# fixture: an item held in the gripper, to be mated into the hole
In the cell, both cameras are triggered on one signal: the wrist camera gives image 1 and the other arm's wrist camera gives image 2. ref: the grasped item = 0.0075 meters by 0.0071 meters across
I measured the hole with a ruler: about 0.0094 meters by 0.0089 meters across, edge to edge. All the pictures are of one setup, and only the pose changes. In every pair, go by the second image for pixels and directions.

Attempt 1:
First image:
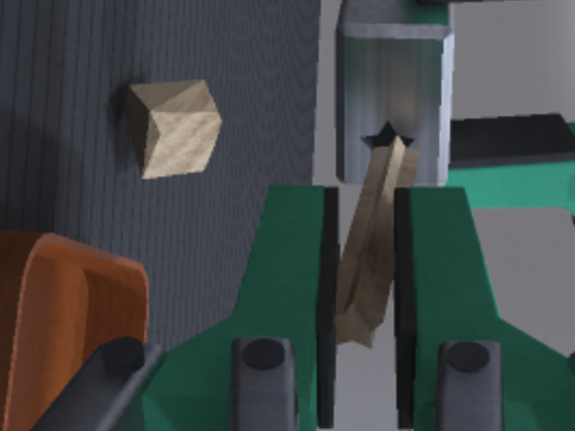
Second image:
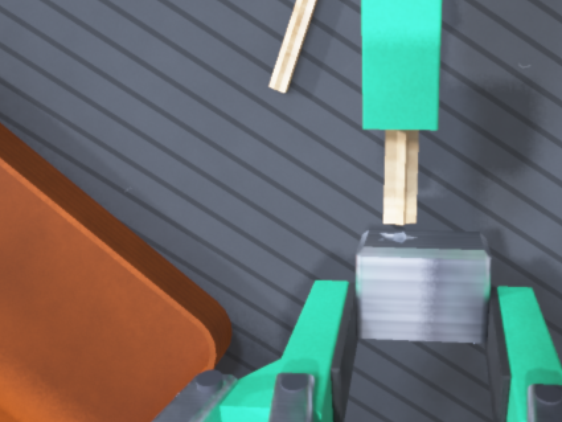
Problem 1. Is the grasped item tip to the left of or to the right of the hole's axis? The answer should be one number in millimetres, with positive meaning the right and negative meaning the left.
0.4
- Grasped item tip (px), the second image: (398, 222)
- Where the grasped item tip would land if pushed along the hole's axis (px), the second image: (398, 239)

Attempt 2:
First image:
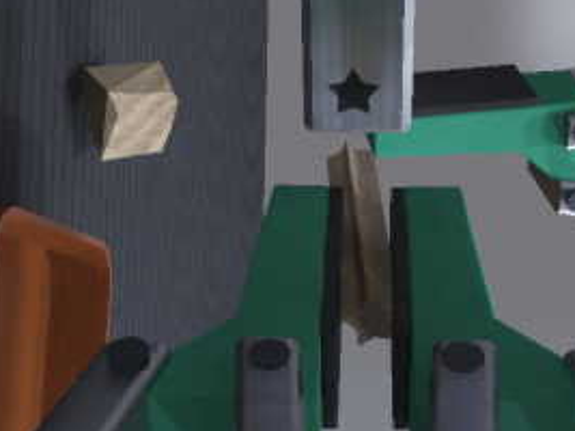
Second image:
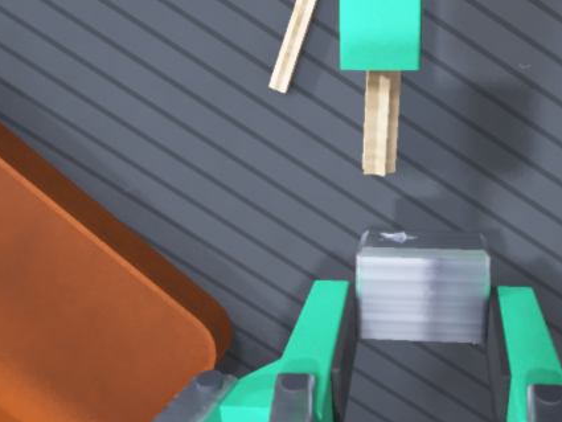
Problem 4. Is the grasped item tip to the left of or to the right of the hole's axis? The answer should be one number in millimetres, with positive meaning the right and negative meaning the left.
-4.4
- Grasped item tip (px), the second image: (377, 171)
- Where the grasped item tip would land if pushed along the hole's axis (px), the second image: (376, 236)

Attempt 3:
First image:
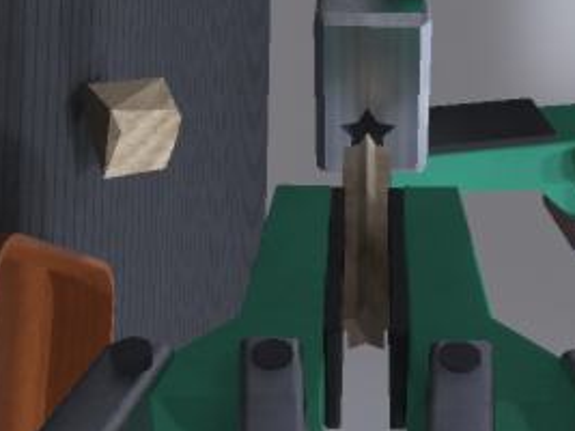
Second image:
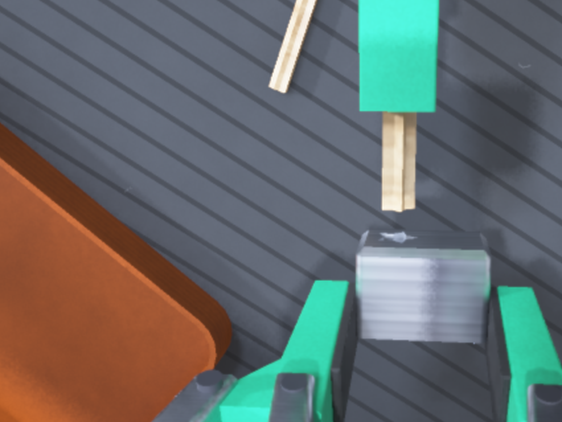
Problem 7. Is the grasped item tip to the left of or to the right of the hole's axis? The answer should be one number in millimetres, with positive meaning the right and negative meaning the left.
0.0
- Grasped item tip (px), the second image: (396, 207)
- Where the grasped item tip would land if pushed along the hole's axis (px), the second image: (396, 237)
